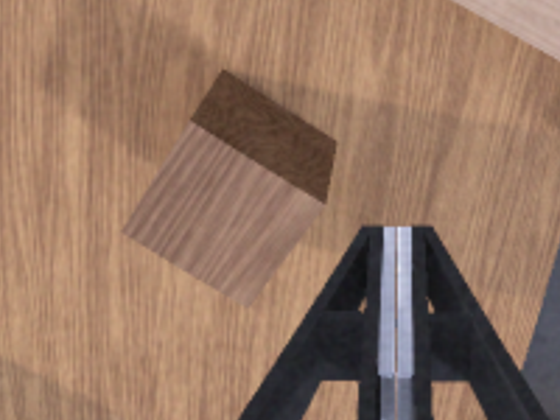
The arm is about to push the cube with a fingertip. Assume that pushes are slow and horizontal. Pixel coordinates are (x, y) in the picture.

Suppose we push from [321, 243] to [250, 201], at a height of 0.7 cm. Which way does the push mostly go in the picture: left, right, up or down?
left

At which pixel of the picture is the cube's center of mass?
[233, 185]

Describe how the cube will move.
It slides, and turns clockwise by about 35° (seen from above).
